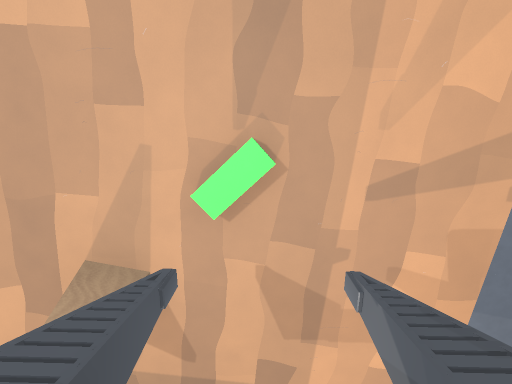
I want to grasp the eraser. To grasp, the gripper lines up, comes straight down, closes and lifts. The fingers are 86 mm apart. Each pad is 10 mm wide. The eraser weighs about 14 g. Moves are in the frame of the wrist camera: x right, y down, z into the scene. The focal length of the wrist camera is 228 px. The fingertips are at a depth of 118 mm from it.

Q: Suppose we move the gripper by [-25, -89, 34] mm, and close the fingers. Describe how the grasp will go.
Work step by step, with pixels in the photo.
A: Open fingertips: [157, 124] and [287, 124]
Their height above the table: 9 mm
Way in: clear.
Between the pads: nothing. They close 3 mm to the side of it.
Answer: The fingers miss it, and close on air.

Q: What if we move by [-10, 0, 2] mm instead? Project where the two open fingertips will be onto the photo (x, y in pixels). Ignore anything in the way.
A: [159, 276] and [322, 278]

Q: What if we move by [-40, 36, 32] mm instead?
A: [133, 313] and [263, 316]

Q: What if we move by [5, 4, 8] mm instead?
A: [191, 279] and [348, 282]

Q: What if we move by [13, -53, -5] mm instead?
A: [199, 175] and [374, 176]

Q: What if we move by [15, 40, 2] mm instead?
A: [206, 351] and [371, 355]

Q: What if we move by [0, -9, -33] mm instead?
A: [147, 286] and [378, 290]

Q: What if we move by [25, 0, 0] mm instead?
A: [226, 277] and [394, 280]
